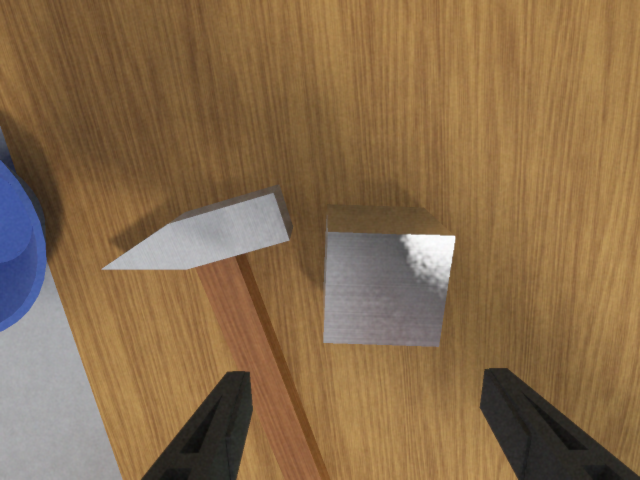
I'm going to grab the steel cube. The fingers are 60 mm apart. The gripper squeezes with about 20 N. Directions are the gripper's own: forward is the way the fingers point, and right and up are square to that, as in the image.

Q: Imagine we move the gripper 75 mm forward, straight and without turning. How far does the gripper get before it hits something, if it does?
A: About 48 mm
